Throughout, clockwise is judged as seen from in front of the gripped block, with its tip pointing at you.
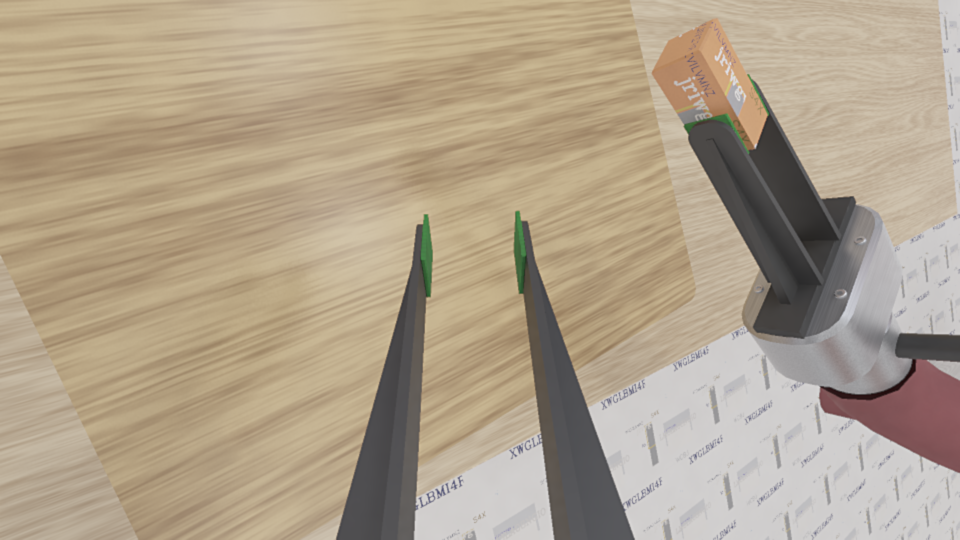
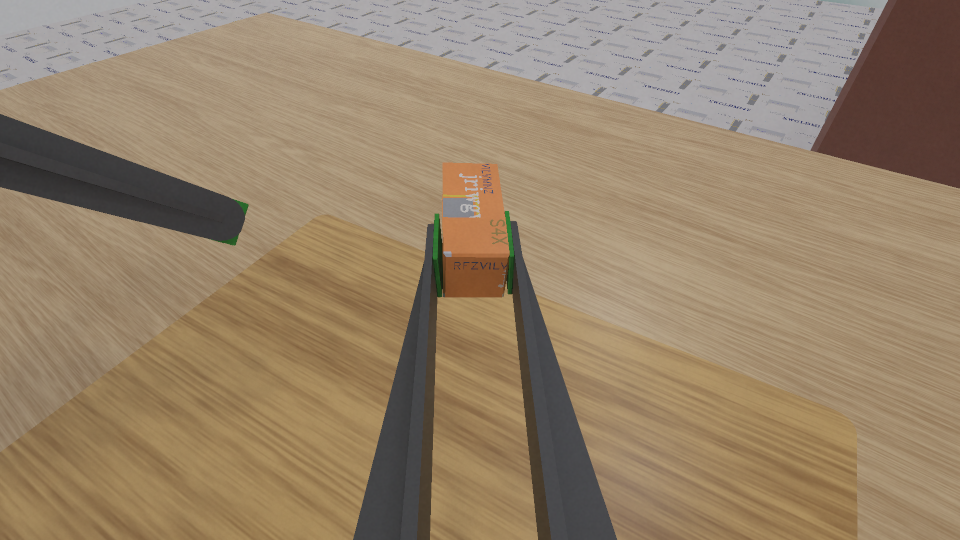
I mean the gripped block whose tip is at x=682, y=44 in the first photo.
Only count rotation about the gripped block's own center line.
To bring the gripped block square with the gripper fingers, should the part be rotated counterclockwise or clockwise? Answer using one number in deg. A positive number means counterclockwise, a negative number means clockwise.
-5
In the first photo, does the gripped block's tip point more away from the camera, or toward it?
Toward
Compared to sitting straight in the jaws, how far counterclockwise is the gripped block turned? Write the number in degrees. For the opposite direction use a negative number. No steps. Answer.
5
